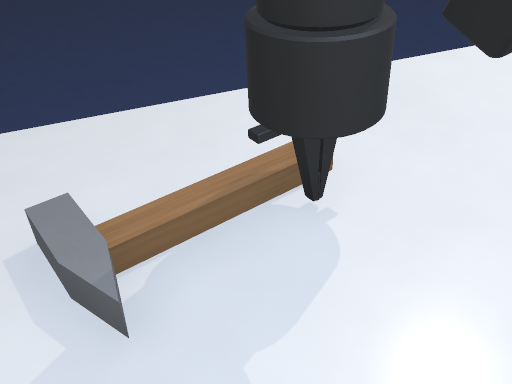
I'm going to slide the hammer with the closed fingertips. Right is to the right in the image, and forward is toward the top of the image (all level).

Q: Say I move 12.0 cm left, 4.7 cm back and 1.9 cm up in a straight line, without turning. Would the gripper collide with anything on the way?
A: Yes
